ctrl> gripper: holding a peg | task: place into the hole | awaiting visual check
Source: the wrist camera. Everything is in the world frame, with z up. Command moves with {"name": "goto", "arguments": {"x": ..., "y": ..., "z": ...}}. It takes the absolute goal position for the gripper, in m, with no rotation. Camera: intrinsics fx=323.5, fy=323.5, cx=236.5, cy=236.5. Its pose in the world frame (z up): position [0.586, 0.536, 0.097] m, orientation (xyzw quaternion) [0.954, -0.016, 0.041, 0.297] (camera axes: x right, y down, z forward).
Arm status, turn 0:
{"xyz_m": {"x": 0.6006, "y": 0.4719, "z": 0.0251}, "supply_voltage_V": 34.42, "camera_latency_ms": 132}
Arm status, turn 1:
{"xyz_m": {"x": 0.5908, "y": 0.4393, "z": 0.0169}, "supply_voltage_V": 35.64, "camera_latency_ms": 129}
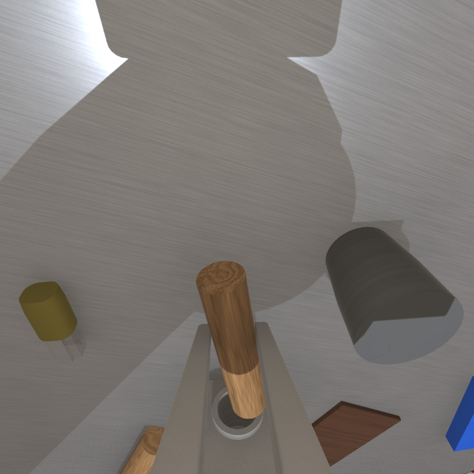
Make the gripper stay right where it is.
{"name": "goto", "arguments": {"x": 0.5908, "y": 0.4393, "z": 0.0169}}
